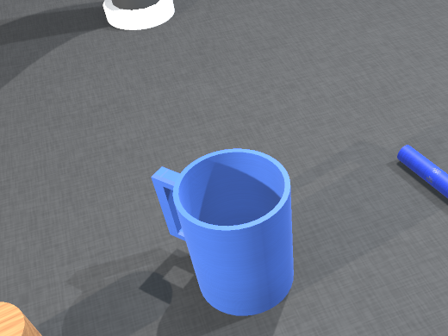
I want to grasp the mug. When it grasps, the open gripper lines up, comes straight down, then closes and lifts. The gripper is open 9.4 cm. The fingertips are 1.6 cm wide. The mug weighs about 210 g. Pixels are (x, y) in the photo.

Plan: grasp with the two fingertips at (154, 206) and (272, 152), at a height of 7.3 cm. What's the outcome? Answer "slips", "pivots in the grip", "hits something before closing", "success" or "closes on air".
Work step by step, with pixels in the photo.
Way in: clear.
The fingers overlap it by 2.1 cm from their tips.
Width at the pads: 4.8 cm
Once gripped, the pads press on it head-on.
Weight: about 210 g
Center of mass: (233, 238), 2.7 cm horizontally from the middle of where it's gripped
The pads can hold that.
Answer: success
